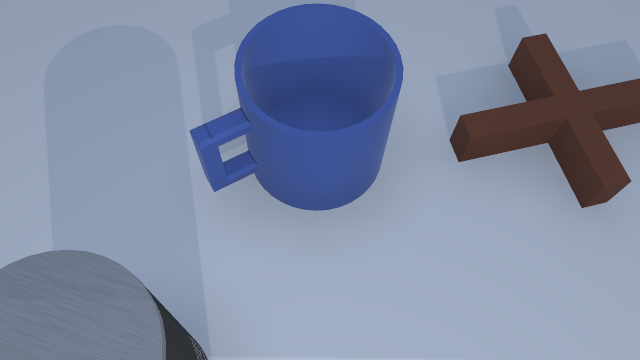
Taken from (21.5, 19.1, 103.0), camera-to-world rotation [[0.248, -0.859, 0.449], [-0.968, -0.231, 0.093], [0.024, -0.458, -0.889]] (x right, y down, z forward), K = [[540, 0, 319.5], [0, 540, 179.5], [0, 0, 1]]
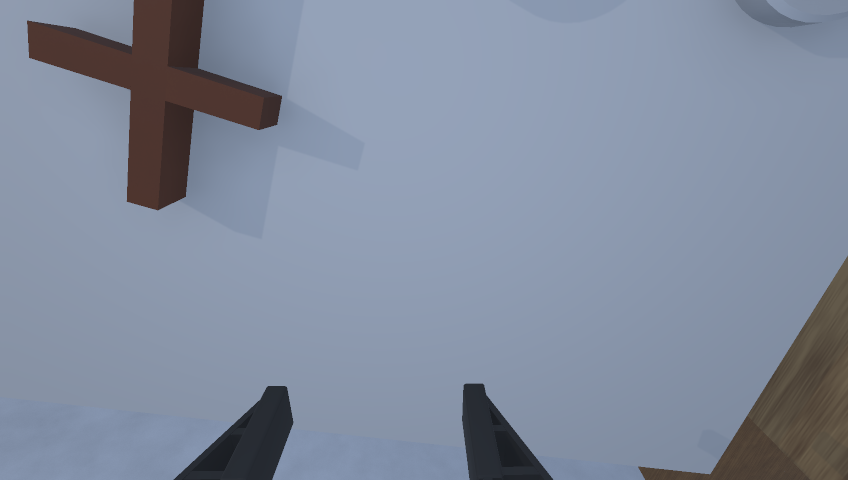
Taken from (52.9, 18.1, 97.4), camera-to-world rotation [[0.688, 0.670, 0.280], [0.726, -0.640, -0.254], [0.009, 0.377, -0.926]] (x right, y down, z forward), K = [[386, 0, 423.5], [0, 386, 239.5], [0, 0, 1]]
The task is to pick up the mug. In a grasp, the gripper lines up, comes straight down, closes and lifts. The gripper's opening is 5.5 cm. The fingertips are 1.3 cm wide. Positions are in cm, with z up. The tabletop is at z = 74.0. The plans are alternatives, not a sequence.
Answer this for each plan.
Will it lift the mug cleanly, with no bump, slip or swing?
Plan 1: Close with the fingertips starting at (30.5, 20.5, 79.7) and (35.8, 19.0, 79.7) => No
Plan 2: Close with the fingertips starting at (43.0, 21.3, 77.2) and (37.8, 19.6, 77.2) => No
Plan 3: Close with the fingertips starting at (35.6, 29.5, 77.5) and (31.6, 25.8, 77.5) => Yes
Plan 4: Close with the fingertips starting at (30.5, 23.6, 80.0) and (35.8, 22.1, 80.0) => Yes
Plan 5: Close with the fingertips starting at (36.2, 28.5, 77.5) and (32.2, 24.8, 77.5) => Yes
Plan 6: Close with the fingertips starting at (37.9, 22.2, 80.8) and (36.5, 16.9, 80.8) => Yes
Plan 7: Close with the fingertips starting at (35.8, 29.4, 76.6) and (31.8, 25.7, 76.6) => Yes
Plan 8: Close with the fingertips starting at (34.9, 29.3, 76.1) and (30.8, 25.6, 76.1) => Yes
